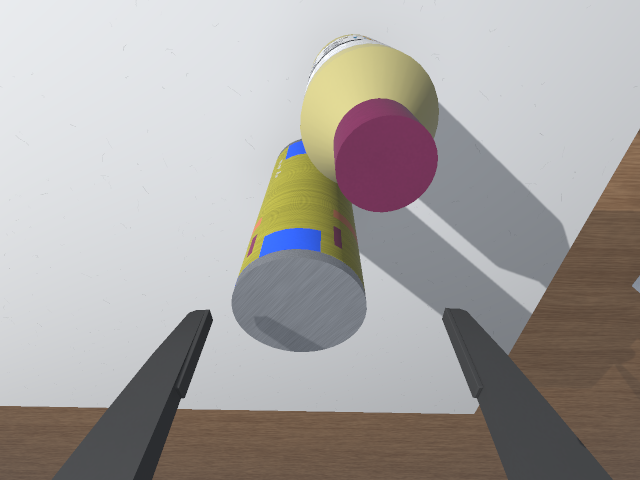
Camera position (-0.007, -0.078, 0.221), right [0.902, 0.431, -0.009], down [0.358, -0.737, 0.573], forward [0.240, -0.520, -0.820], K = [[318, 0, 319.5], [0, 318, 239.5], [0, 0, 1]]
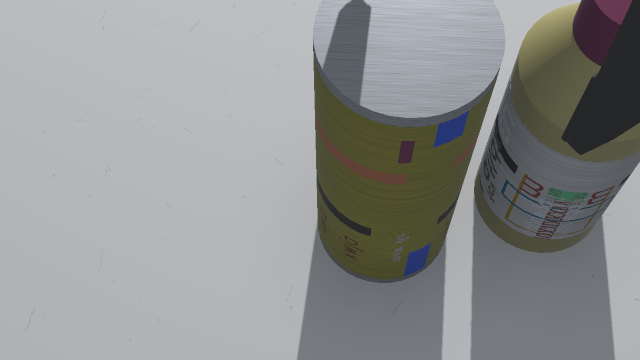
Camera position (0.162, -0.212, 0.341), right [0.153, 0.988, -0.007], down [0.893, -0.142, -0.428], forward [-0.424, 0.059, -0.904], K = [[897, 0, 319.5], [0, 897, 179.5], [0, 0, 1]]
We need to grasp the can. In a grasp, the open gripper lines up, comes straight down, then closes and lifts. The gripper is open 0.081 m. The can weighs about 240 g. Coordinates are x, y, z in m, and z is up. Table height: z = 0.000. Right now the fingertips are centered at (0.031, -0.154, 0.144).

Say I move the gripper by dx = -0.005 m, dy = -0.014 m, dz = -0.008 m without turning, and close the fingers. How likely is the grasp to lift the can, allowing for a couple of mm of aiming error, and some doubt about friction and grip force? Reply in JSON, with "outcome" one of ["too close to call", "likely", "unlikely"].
{"outcome": "unlikely"}

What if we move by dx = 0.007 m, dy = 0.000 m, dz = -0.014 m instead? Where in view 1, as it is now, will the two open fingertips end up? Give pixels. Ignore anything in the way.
(239, 292) and (446, 291)

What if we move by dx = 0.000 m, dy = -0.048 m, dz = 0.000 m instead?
(183, 382) and (372, 382)
